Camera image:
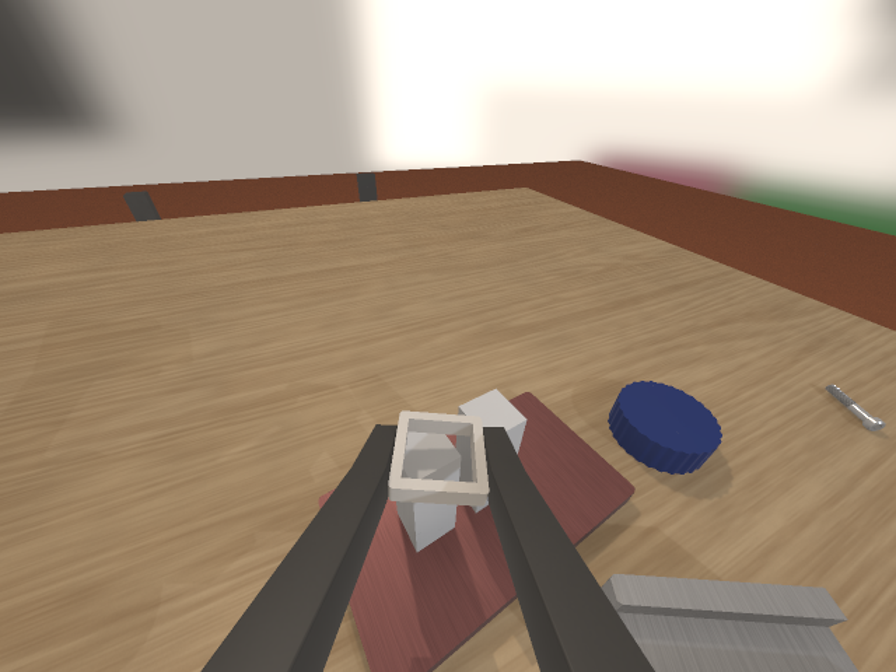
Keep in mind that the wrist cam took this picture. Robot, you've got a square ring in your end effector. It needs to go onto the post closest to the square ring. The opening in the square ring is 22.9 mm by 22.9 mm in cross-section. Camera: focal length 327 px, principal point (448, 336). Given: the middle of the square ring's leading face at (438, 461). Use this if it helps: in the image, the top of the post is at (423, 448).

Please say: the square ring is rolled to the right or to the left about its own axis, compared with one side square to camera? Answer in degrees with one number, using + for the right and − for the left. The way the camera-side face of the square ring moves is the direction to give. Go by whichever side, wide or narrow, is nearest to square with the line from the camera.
6
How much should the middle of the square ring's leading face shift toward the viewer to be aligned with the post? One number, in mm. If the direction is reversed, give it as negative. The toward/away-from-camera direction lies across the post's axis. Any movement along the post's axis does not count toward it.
-10.1
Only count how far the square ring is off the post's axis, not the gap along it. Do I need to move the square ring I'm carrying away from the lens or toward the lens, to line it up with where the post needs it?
I need to move it away from the lens.
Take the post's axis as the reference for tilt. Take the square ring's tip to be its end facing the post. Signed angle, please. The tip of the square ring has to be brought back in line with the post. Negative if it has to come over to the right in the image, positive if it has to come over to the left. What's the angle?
-5°
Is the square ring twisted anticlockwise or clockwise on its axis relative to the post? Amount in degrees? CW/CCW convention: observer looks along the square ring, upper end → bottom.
Clockwise, 33°
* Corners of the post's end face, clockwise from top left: (387, 440), (433, 418), (461, 456), (412, 484)
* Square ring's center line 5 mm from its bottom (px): (439, 451)
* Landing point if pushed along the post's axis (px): (438, 472)
